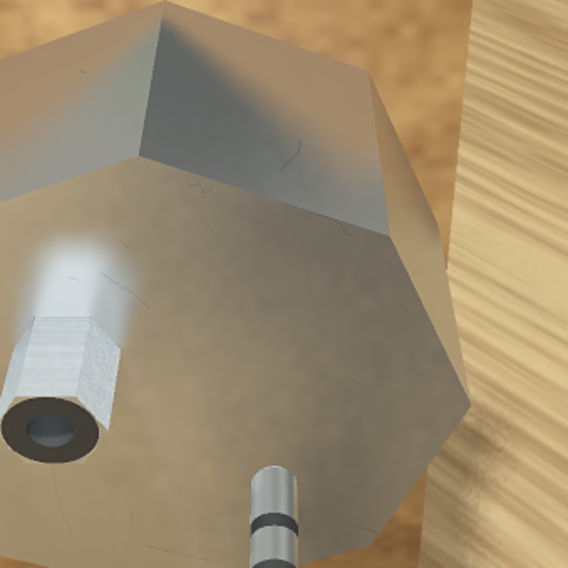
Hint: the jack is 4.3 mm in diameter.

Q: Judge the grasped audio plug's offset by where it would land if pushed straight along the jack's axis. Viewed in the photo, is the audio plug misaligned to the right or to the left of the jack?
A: Right

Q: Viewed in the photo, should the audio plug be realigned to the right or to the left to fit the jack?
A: Left

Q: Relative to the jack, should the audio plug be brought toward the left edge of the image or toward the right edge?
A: It should be brought toward the left edge.

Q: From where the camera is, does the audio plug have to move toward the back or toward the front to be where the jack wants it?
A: back

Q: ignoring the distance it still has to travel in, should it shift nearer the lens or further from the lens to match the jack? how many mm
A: further from the lens, 10.9 mm
